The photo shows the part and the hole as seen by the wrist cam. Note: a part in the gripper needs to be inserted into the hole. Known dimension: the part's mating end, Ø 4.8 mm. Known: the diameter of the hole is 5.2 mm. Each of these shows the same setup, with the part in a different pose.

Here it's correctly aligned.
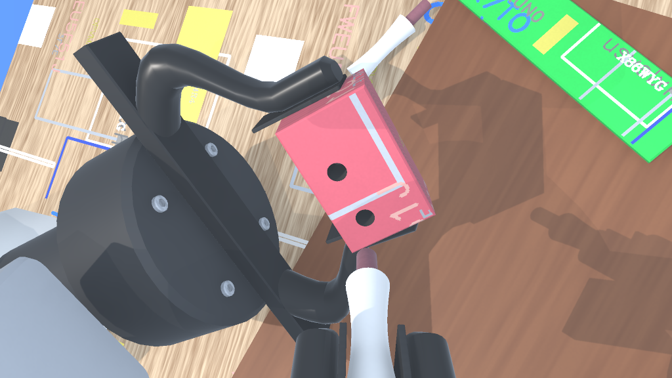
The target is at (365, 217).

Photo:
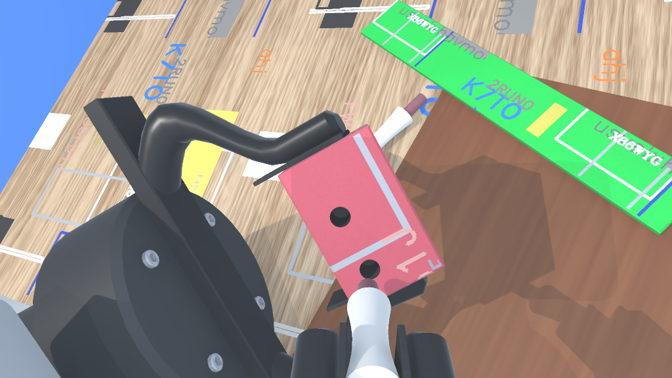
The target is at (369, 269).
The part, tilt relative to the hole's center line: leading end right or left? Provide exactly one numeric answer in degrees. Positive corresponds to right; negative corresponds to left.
1.2
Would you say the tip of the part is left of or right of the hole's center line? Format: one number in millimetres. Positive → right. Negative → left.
-1.0
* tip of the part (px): (367, 287)
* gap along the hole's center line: 6.5 mm

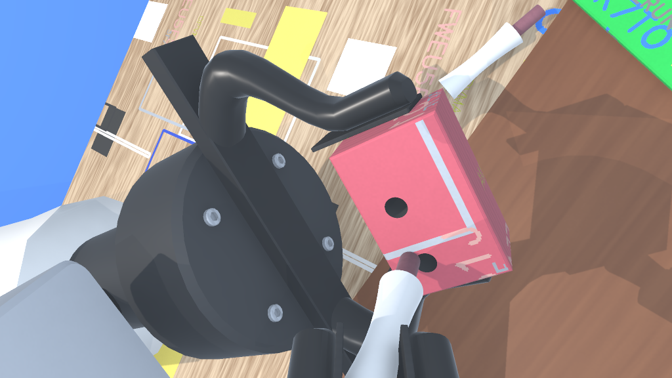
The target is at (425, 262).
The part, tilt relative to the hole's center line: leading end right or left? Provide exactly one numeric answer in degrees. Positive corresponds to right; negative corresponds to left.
2.1
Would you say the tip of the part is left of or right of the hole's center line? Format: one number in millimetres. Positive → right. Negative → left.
-3.6
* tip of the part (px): (410, 260)
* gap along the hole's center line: 0.2 mm

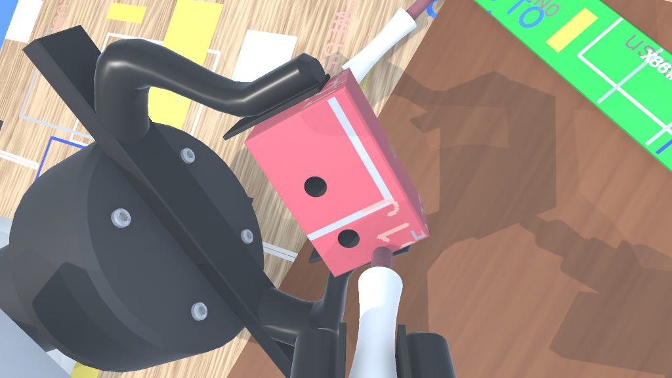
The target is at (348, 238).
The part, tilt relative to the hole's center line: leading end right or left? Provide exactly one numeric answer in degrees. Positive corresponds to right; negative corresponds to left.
3.7
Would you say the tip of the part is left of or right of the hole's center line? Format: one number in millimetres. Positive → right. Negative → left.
8.0
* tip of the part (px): (382, 254)
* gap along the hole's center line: 2.0 mm

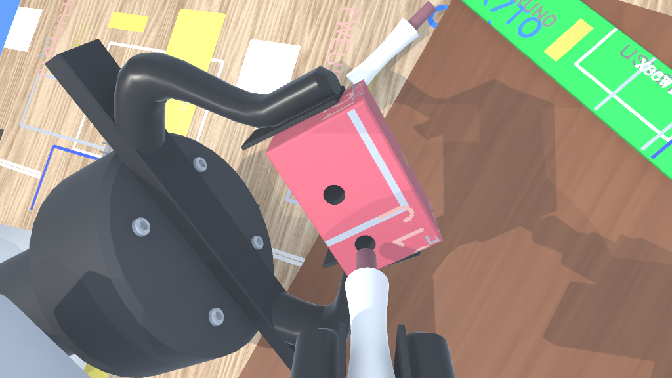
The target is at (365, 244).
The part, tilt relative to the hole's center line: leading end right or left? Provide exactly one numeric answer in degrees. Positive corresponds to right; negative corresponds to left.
-0.3
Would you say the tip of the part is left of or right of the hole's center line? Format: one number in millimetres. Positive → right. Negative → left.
0.0
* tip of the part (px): (365, 256)
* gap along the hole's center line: 5.6 mm

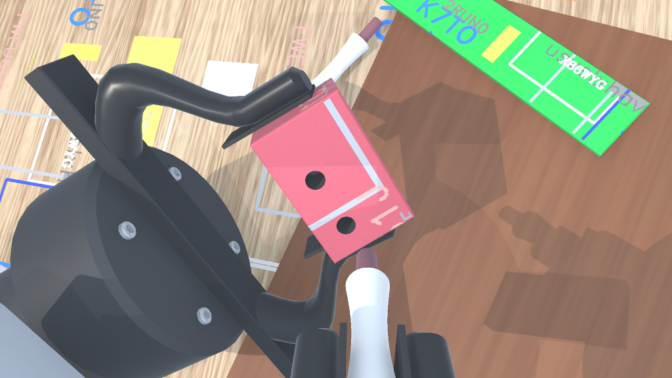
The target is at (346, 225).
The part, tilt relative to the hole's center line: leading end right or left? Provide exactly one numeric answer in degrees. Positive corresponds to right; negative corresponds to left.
8.4
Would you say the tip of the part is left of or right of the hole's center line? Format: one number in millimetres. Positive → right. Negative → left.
2.8
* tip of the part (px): (366, 256)
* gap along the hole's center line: 16.7 mm

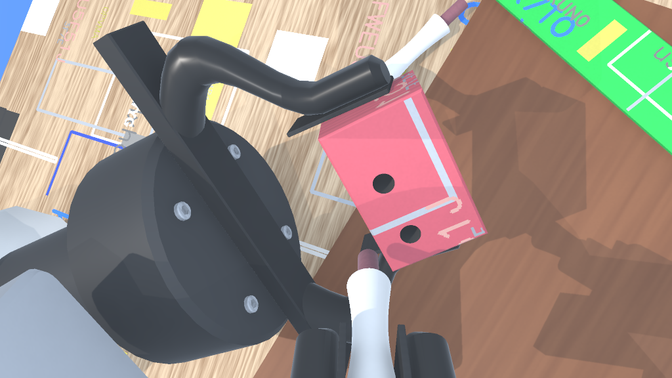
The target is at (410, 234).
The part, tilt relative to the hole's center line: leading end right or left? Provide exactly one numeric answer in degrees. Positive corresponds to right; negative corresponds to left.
0.4
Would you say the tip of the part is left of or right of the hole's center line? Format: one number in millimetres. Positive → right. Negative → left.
-10.8
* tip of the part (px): (368, 257)
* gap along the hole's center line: 7.2 mm

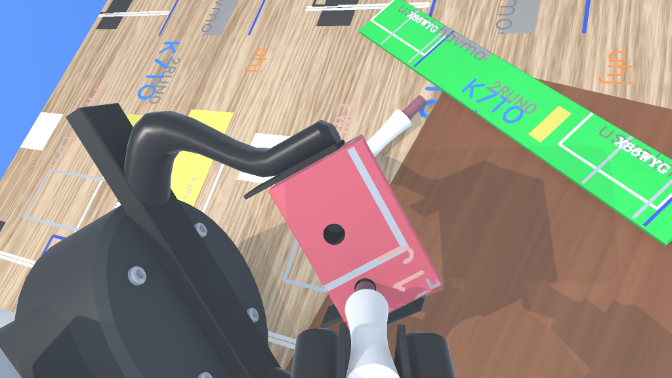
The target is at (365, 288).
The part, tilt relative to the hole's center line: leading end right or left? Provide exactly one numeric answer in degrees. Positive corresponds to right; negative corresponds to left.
0.0
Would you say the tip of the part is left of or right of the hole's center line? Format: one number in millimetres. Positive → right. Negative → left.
0.0
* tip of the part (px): (365, 290)
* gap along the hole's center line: 0.7 mm
